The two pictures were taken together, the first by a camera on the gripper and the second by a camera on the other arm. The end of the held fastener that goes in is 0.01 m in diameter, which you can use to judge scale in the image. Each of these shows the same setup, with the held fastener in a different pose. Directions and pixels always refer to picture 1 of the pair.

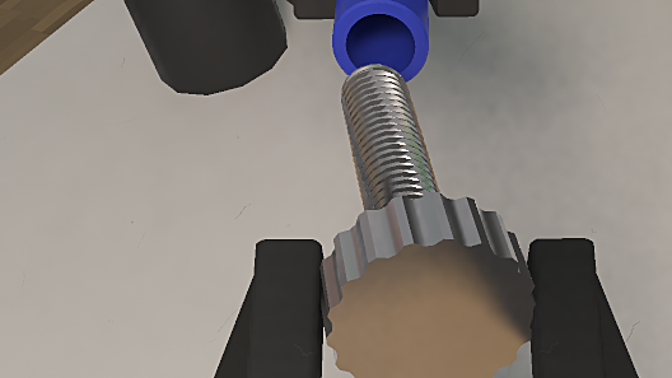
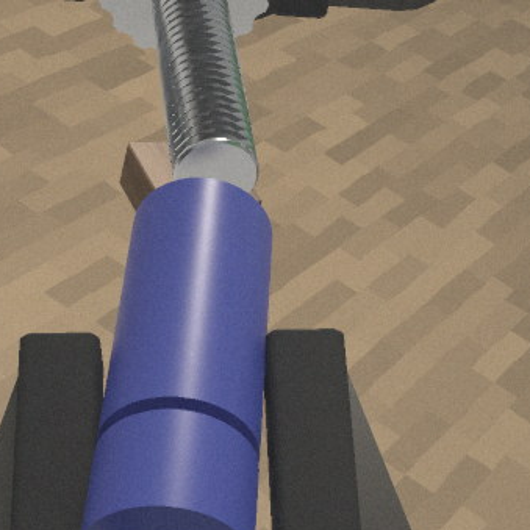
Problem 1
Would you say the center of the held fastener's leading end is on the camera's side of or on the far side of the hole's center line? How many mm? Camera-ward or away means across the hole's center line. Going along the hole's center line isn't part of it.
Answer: far side, 1.5 mm

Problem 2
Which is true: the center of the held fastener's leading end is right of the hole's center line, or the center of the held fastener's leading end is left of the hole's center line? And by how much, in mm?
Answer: left, 0.6 mm

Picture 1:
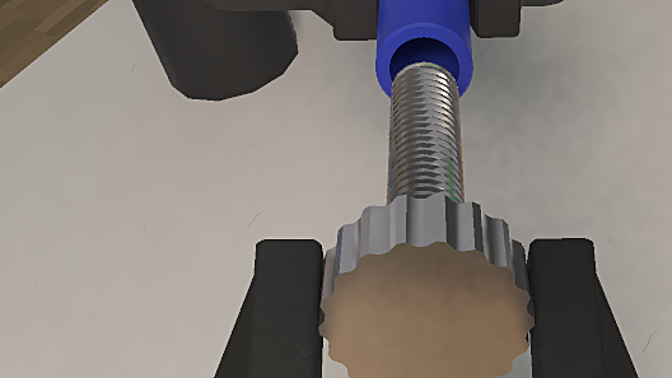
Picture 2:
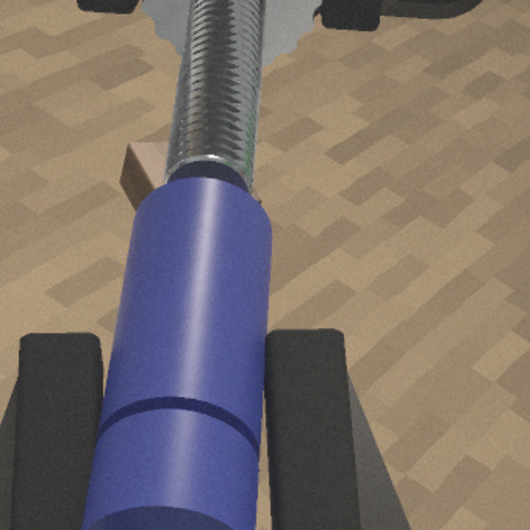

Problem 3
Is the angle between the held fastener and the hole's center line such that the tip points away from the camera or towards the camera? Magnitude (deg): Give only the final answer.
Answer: 0°

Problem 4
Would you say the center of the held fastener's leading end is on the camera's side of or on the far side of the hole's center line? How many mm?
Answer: 0.0 mm

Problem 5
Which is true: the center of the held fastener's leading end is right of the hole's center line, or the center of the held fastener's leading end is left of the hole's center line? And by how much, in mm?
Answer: 0.0 mm
